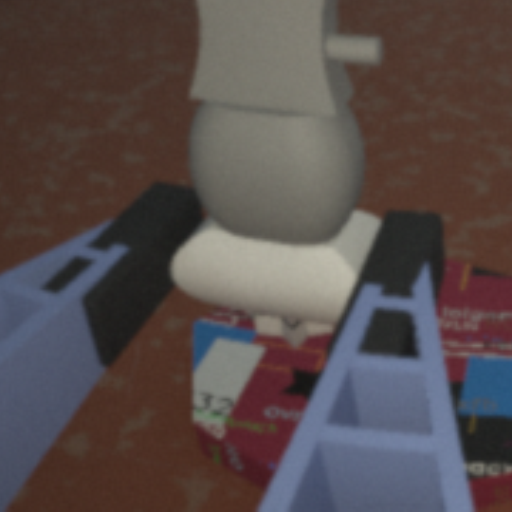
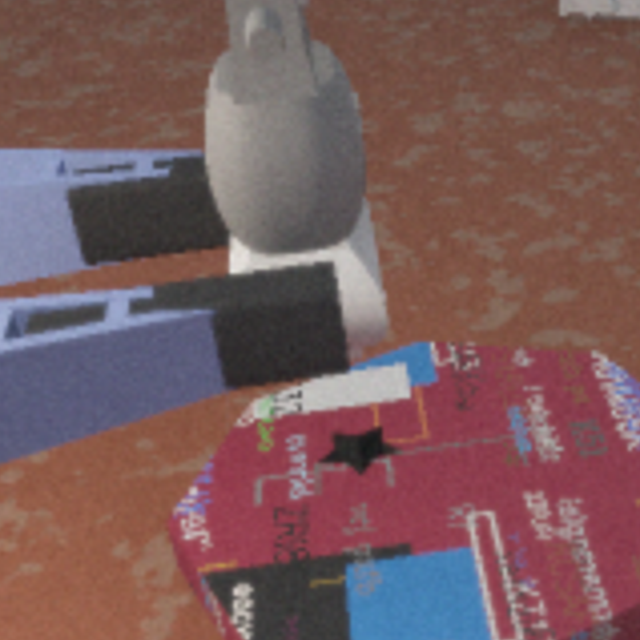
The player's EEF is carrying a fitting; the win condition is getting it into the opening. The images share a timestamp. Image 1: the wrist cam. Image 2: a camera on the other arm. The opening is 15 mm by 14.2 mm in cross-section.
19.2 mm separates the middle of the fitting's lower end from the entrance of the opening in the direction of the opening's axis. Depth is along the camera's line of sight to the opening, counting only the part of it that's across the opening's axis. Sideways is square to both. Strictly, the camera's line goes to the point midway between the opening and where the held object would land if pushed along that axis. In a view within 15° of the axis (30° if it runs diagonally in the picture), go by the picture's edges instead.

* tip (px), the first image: (295, 326)
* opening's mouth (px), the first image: (314, 384)
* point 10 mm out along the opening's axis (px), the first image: (307, 349)
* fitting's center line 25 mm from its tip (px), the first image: (282, 217)
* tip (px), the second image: (318, 355)
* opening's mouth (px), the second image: (359, 449)
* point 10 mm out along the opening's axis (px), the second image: (351, 399)
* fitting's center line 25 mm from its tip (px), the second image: (296, 217)
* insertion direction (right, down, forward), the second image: [0.07, 0.85, 0.52]
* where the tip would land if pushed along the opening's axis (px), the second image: (333, 452)
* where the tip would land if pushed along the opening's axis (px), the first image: (307, 397)
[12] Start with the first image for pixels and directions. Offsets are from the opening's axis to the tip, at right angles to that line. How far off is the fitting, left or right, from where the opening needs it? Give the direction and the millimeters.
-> 1.7 mm left
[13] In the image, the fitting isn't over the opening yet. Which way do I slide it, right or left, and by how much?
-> Right, 1.7 mm
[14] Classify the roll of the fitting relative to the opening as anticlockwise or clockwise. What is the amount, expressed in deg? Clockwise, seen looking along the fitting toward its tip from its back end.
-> 0°
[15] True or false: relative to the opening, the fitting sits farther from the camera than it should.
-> False
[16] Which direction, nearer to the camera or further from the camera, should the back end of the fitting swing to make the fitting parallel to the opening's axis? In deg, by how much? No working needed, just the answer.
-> 0°
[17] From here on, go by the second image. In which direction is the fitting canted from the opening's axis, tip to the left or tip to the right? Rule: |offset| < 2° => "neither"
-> neither
